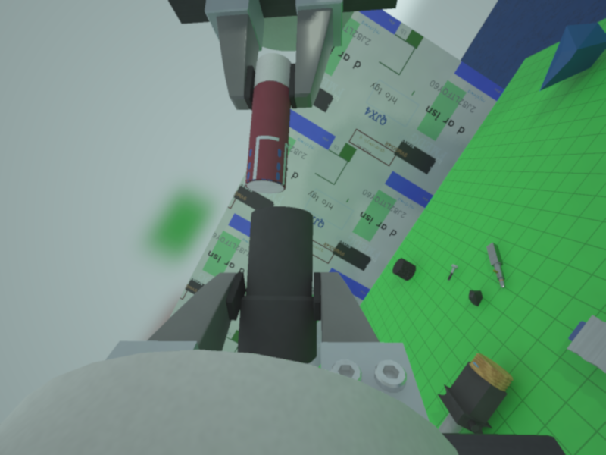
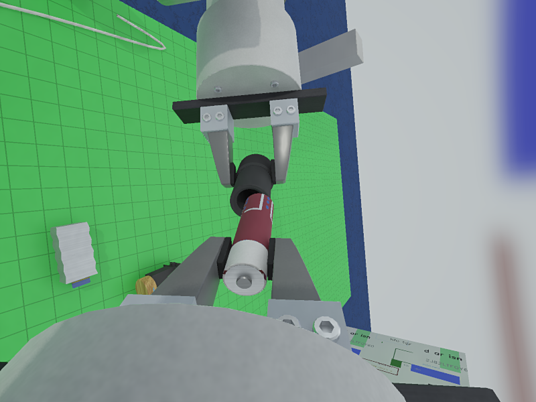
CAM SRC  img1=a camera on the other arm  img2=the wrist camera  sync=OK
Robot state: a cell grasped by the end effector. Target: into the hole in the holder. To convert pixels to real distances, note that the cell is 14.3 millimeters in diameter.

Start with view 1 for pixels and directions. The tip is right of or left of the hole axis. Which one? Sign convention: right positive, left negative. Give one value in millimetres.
-6.3
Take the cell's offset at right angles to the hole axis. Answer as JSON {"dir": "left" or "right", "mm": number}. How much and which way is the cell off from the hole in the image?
{"dir": "left", "mm": 6.3}
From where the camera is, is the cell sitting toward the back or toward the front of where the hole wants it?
front
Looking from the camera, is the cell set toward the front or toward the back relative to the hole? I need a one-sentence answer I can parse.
It is set toward the front.
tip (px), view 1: (265, 187)
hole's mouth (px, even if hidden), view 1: (282, 215)
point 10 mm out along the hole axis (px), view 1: (283, 188)
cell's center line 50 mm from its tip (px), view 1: (274, 66)
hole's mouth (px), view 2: (249, 202)
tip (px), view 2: (259, 206)
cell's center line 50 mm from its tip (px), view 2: (244, 280)
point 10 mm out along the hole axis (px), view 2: (248, 212)
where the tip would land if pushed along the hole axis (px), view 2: (260, 197)
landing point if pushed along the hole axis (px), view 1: (264, 213)
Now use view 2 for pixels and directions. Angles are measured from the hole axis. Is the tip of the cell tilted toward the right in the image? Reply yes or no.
yes
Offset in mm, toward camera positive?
4.3 mm
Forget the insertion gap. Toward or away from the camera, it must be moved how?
Away from the camera
